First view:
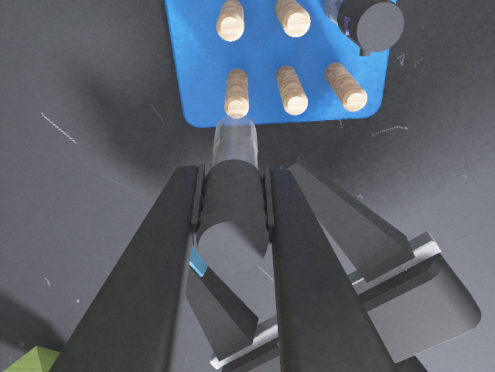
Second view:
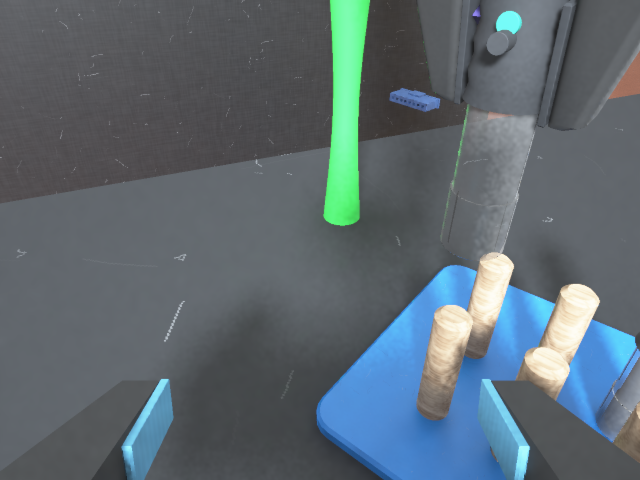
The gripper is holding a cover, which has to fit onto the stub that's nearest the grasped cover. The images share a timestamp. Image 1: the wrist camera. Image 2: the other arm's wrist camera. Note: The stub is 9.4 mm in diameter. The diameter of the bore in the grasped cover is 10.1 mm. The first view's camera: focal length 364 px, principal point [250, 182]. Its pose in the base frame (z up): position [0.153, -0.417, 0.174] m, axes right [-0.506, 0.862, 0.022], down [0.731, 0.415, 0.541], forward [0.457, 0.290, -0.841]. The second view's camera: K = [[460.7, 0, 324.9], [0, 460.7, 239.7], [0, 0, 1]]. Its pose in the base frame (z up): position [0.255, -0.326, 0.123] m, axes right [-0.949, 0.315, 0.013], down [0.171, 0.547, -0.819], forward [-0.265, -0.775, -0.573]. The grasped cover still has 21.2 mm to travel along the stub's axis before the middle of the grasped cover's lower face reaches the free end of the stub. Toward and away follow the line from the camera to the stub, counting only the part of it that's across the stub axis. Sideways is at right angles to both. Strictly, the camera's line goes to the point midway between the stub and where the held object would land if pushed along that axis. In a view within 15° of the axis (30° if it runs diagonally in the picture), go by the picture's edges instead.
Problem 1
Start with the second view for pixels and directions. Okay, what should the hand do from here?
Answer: It's lined up and straight, so slide it straight on.
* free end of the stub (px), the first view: [236, 108]
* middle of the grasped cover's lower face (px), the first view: [235, 132]
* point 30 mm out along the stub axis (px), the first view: [235, 144]
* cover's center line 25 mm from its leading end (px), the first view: [234, 171]
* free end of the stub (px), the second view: [454, 313]
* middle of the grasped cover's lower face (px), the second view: [471, 243]
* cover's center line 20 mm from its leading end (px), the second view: [491, 159]
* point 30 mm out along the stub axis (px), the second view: [479, 209]
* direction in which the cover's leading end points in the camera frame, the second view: [-0.01, 0.82, 0.57]
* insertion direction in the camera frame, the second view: [-0.01, 0.82, 0.57]
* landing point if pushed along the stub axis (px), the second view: [454, 313]
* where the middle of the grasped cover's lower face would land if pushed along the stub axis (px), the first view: [236, 108]
